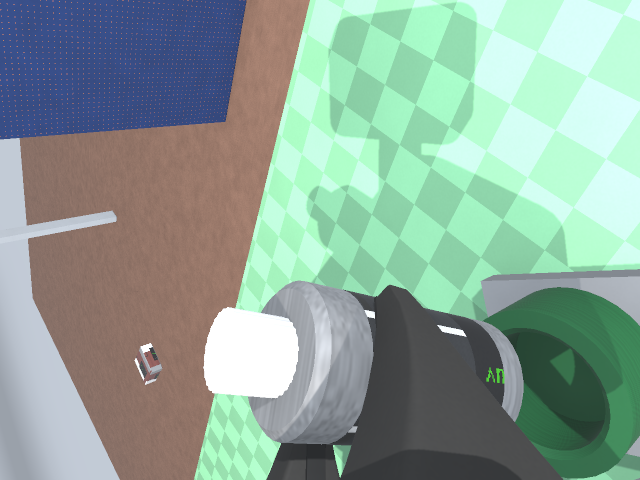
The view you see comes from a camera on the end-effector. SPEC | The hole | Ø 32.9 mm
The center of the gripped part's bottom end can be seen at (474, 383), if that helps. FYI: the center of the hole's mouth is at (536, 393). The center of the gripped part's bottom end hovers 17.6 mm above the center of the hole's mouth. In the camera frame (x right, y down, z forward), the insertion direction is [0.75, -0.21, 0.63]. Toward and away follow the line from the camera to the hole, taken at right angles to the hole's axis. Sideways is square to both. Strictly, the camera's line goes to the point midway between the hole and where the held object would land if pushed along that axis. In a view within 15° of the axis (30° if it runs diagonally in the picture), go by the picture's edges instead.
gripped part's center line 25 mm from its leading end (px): (399, 373)
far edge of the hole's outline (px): (499, 419)
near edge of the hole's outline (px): (580, 363)
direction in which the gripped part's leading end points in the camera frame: [0.83, 0.23, 0.51]
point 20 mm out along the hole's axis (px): (496, 426)
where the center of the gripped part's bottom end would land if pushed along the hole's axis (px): (510, 358)
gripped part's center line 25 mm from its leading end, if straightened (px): (411, 426)
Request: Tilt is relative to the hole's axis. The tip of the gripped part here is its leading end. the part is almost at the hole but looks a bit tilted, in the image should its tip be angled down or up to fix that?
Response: its tip should be angled up.
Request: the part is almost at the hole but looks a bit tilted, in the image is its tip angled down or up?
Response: its tip is angled down.
